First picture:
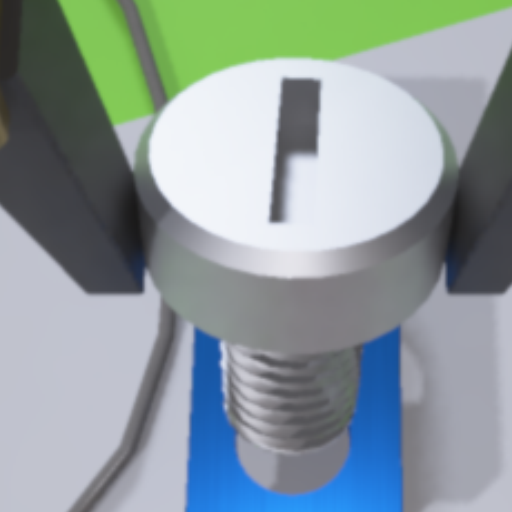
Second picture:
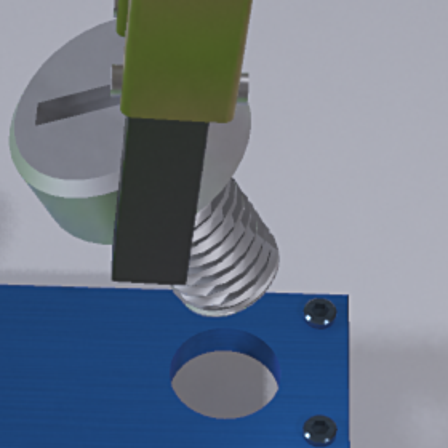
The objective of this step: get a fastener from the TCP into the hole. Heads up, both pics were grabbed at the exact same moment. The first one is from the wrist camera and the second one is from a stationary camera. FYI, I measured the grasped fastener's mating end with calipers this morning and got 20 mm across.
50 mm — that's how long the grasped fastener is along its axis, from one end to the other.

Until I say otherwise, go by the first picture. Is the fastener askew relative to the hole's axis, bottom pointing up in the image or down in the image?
Down
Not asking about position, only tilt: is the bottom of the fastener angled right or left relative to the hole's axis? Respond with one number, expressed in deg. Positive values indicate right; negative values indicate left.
-1
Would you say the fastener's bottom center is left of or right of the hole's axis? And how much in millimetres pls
0.0 mm
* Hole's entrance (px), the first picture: (292, 435)
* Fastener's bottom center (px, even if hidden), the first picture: (290, 402)
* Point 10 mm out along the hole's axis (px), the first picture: (292, 425)
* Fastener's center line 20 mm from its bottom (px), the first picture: (292, 314)
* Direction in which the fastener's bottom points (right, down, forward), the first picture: [-0.02, 0.69, 0.73]
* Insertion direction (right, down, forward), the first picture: [0.01, 0.32, 0.95]
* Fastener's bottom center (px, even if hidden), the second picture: (230, 273)
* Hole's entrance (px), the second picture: (225, 372)
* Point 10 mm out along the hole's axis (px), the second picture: (226, 340)
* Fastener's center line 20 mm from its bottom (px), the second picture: (183, 205)
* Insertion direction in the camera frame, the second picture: [0.00, 0.59, 0.81]
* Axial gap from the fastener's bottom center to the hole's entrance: 30.1 mm
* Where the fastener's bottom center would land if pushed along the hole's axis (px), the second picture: (226, 372)
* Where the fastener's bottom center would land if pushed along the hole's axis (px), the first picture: (292, 437)
